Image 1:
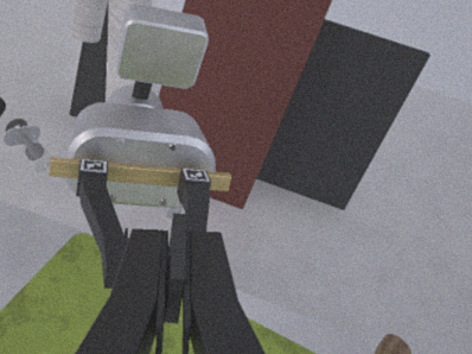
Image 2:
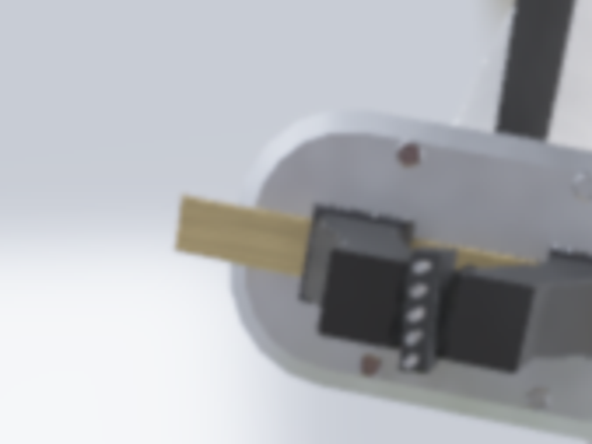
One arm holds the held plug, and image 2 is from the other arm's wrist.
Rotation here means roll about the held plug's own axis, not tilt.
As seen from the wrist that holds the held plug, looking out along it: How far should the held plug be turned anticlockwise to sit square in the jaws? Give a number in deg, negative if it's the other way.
5

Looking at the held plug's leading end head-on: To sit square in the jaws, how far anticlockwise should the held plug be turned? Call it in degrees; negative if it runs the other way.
-5

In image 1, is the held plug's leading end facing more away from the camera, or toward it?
Away
